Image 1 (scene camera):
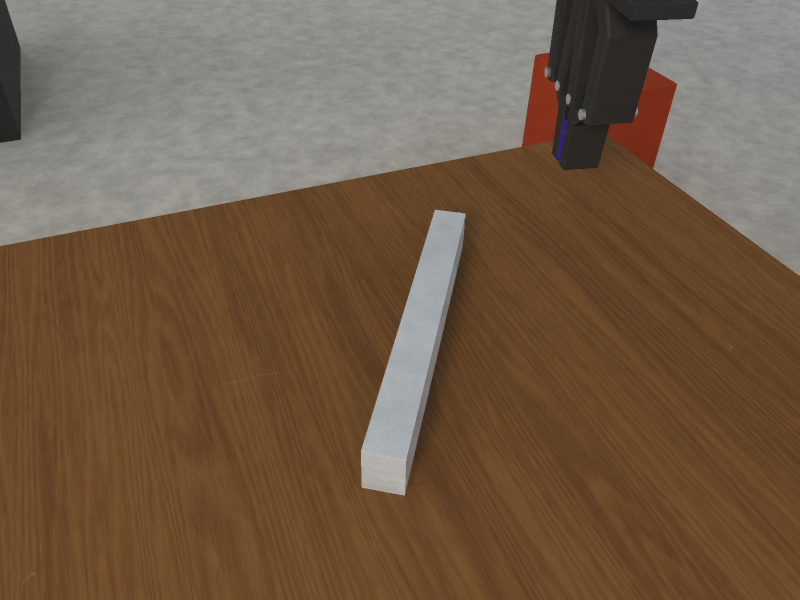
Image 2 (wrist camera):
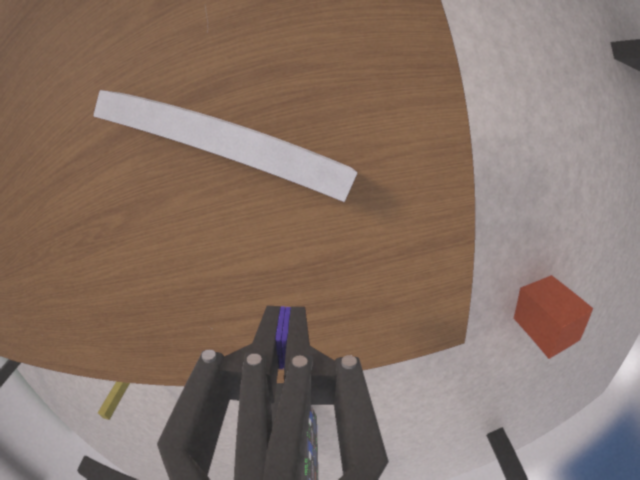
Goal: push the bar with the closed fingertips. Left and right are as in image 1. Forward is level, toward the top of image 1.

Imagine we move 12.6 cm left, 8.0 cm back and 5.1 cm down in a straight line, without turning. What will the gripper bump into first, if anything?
Nothing
